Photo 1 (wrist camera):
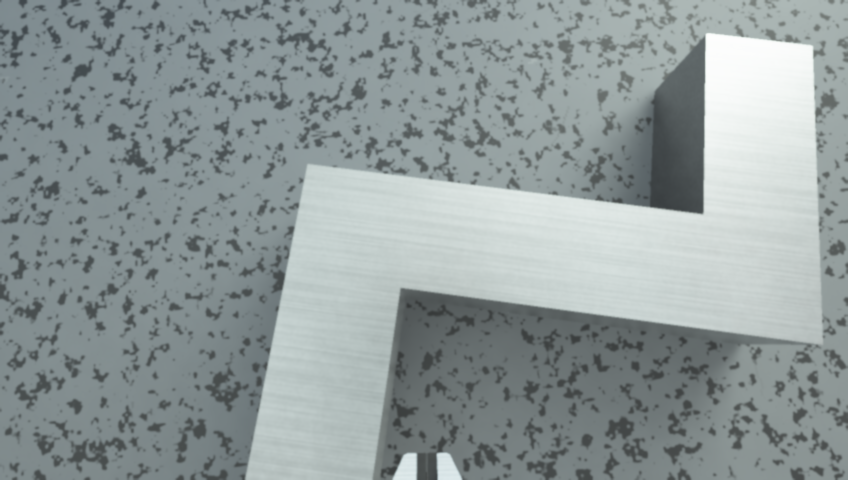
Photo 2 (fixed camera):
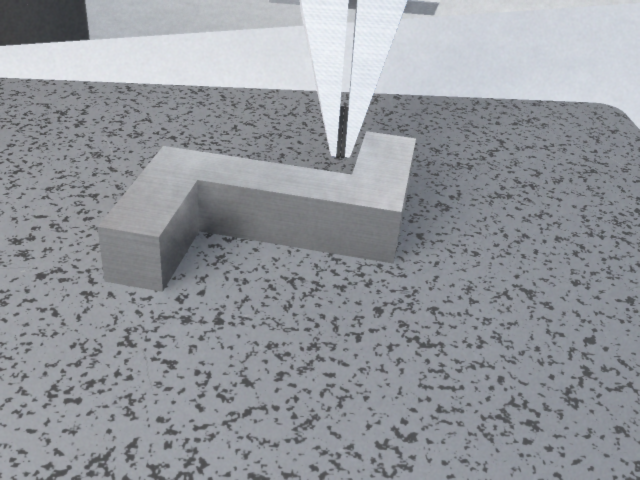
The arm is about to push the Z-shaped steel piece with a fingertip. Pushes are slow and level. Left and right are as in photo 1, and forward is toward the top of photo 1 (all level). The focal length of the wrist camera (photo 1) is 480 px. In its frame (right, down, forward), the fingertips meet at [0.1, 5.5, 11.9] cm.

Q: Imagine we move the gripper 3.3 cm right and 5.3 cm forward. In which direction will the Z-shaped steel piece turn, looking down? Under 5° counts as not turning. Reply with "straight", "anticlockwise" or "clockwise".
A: straight
